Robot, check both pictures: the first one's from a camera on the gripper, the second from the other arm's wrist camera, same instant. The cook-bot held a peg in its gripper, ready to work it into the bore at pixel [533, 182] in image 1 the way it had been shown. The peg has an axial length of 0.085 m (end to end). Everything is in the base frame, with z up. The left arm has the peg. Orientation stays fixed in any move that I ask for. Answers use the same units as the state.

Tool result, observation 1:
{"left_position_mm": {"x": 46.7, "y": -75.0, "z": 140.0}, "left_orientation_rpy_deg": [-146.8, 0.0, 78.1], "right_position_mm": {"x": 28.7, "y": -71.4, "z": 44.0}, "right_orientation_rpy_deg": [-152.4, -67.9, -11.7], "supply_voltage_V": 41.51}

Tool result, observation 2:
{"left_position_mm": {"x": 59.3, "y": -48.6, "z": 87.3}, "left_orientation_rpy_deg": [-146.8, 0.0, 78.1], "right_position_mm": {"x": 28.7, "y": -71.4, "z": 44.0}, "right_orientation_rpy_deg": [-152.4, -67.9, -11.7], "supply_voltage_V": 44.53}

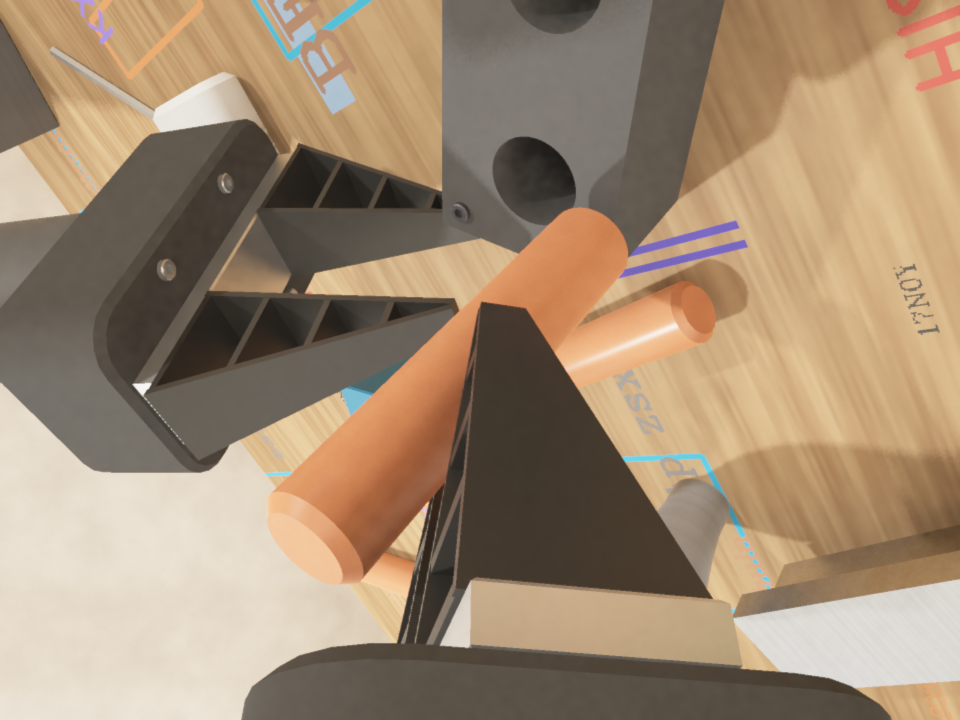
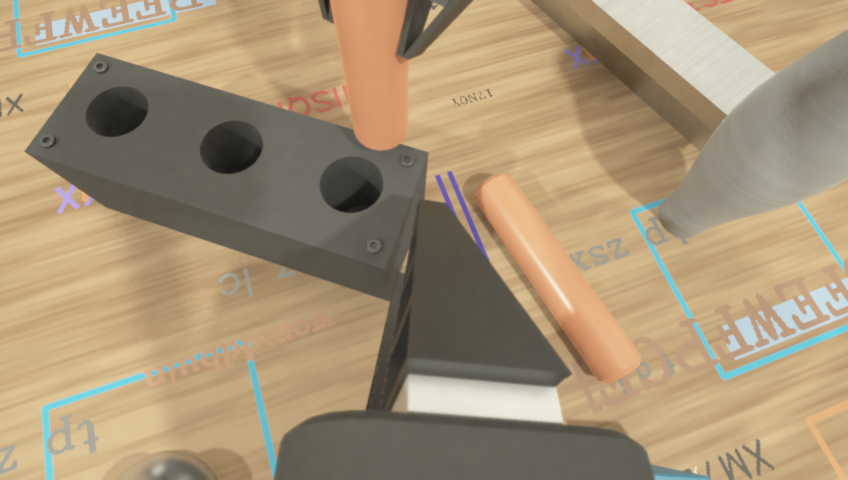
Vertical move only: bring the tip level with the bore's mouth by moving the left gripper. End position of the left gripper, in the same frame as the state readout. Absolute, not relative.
{"x": 59.3, "y": -48.6, "z": 80.8}
